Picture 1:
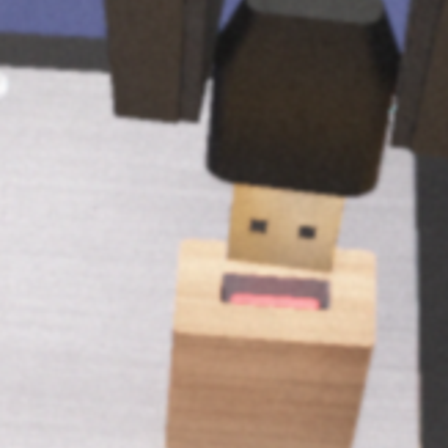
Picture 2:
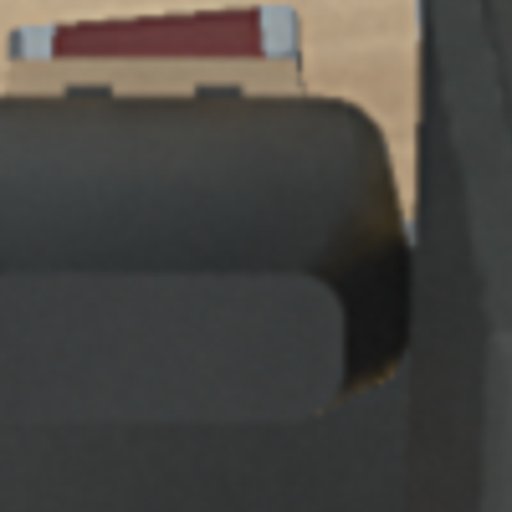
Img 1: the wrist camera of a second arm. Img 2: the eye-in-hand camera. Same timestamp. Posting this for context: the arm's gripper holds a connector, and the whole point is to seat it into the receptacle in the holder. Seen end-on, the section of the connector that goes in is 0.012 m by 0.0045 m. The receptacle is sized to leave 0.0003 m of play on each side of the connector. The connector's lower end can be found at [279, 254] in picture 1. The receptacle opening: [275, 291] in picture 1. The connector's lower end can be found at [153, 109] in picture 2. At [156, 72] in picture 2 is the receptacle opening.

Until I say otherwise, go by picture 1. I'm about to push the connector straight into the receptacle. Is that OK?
No. Turn the connector 5° counterclockwise, as seen from its tail end. Then slide it straight in.
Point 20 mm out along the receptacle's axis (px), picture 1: [295, 150]
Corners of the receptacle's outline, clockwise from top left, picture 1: [221, 271], [331, 279], [330, 311], [219, 303]
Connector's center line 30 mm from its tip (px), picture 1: [312, 20]
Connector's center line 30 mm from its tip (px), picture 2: [153, 329]
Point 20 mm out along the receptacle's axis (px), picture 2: [156, 199]
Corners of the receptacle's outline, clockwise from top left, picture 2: [5, 27], [297, 2], [306, 117], [17, 142]
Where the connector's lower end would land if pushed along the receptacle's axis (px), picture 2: [153, 76]
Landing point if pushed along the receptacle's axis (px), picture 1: [274, 291]
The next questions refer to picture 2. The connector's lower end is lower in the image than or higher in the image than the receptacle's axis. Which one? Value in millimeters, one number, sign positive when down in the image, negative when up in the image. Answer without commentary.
0
